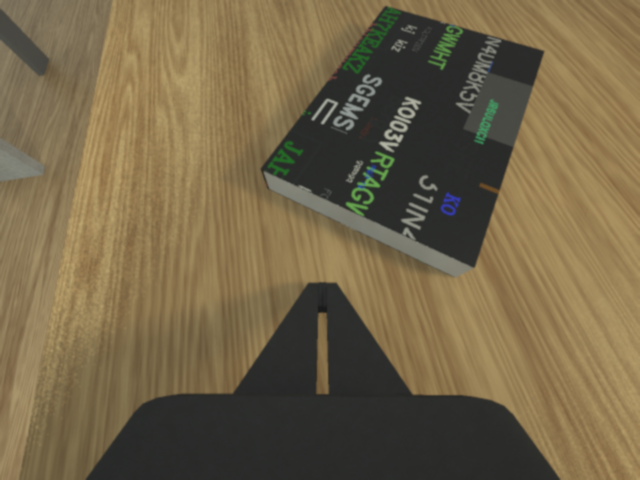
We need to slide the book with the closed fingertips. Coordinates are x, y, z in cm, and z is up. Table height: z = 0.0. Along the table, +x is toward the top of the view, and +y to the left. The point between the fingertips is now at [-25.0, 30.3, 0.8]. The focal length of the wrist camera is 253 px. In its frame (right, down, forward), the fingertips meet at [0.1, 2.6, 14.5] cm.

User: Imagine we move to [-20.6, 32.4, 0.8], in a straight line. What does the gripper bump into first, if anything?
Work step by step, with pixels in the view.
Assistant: Path of the gripper's tip: [322, 284] to [289, 216]
Height above the table: 0.8 cm to 0.8 cm
Nothing is in the way.
Answer: Nothing

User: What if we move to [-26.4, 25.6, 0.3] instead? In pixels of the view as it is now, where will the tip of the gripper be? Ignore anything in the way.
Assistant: [403, 310]
